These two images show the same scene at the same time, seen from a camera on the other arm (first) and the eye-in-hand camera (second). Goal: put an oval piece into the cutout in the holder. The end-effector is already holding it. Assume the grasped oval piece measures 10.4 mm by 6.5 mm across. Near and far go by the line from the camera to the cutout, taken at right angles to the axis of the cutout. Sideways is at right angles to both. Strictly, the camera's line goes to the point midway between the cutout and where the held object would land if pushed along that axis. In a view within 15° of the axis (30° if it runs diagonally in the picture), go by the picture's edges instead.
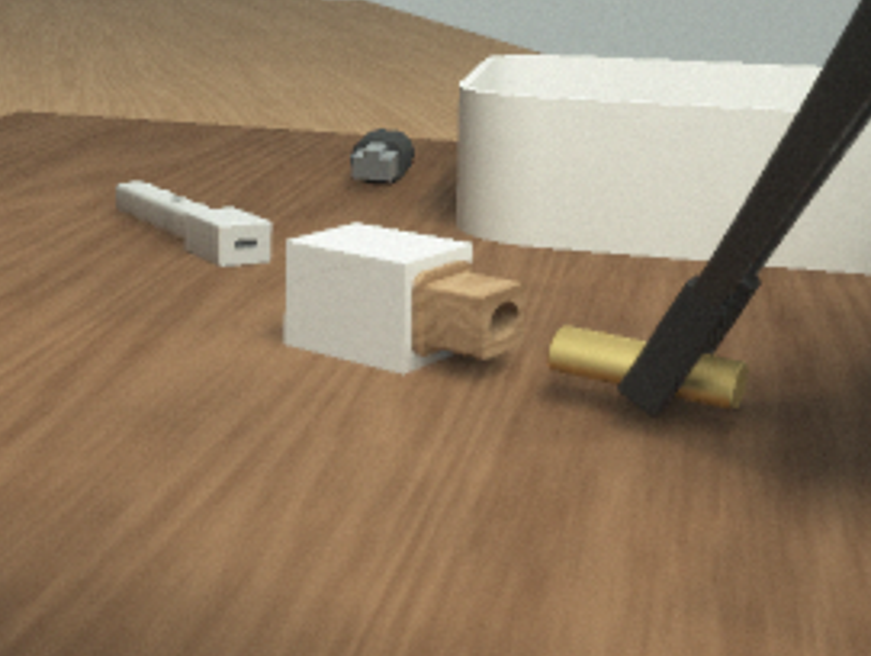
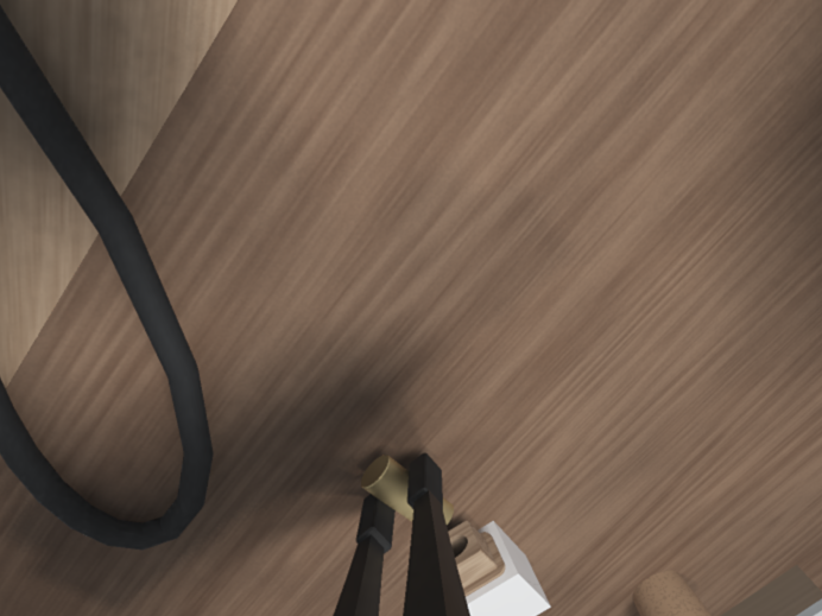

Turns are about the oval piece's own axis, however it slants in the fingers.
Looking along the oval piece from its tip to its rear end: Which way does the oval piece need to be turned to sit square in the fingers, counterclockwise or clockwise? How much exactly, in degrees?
counterclockwise, 17°

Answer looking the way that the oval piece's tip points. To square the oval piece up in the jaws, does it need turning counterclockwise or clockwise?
clockwise
